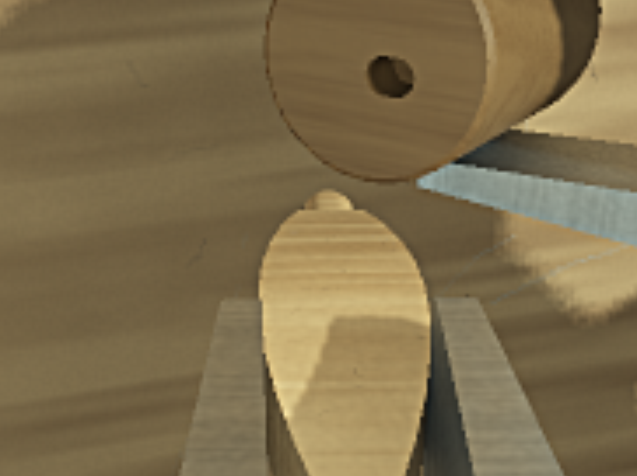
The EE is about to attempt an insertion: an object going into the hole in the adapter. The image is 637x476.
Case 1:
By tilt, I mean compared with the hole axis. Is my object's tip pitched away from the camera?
Yes.

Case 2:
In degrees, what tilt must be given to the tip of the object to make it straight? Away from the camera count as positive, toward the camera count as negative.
-20°

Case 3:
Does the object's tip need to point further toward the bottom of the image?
Yes

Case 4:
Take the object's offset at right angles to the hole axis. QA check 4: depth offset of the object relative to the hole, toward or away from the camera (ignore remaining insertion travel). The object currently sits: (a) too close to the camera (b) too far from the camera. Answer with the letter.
b

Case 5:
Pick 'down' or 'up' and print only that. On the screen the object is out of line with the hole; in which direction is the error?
down
